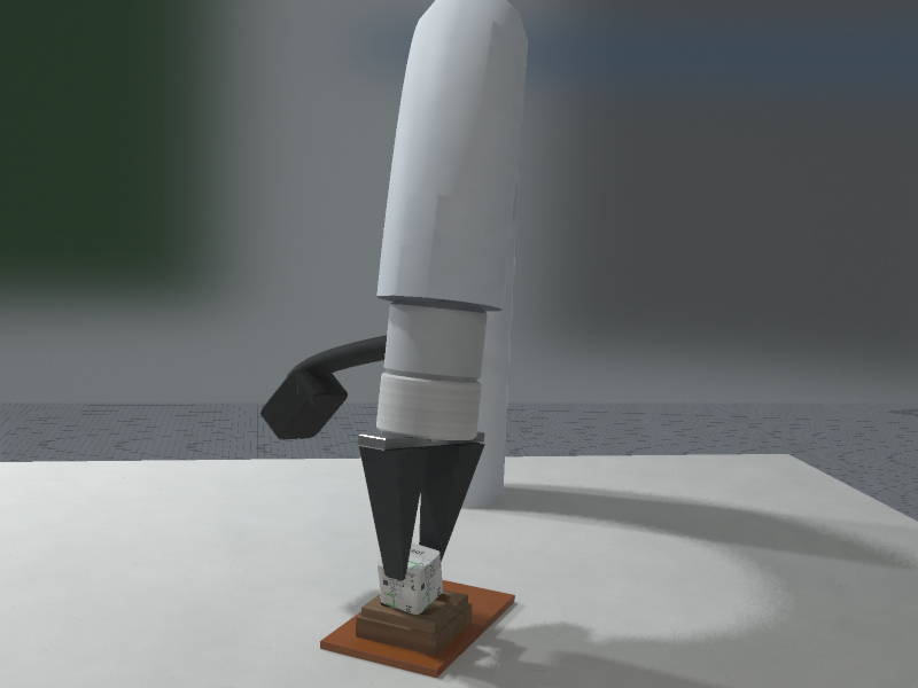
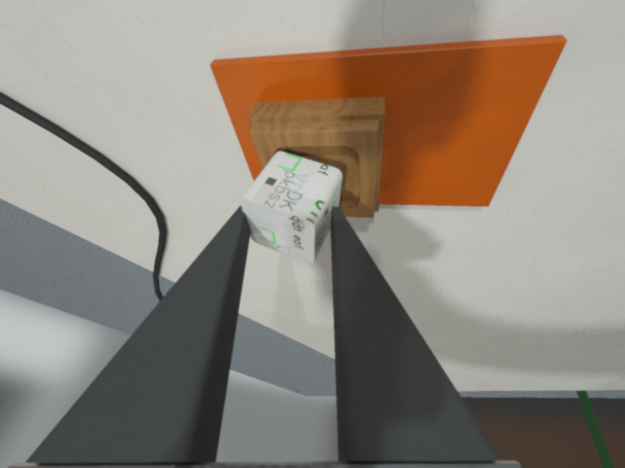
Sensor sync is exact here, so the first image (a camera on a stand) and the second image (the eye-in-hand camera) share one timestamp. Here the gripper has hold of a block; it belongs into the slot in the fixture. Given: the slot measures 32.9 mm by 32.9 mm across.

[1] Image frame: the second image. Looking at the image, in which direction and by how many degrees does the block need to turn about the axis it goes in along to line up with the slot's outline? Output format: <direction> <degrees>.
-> counterclockwise 9
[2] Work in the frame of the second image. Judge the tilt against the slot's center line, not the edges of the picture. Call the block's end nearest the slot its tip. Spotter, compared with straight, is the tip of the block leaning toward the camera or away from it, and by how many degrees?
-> Toward the camera, 4°
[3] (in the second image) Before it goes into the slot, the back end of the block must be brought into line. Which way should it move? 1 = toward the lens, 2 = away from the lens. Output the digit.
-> 1
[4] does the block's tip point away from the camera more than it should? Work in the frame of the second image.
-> no
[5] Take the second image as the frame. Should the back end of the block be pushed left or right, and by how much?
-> Right, 14°
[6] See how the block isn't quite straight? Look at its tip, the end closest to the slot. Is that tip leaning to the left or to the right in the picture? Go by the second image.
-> Right
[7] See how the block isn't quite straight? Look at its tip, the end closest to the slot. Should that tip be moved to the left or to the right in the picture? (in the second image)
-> Left
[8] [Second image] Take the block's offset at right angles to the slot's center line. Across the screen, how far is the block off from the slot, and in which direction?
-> 3.6 mm to the left
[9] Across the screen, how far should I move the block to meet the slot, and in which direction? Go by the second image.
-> 3.6 mm to the right
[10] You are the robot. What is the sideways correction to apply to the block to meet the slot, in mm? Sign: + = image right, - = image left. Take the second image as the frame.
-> +3.6 mm
